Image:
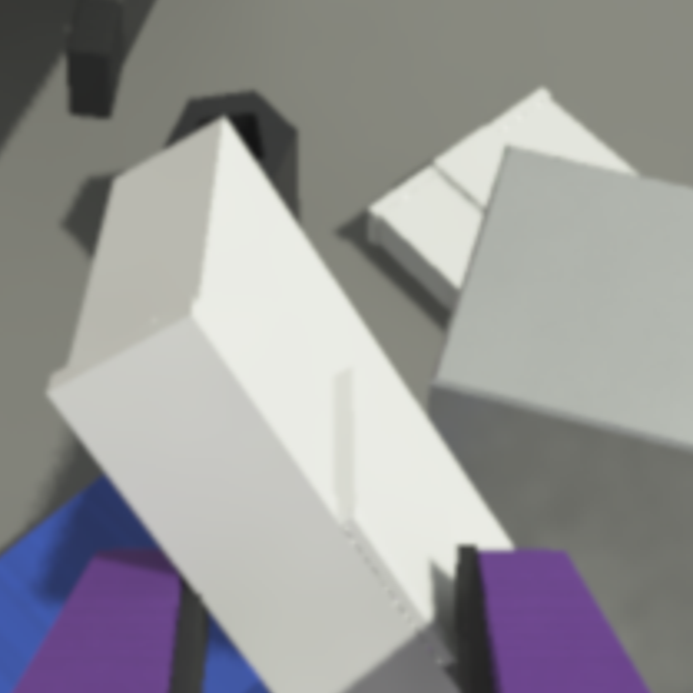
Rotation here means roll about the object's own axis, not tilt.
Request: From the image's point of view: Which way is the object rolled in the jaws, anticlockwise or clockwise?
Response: Anticlockwise
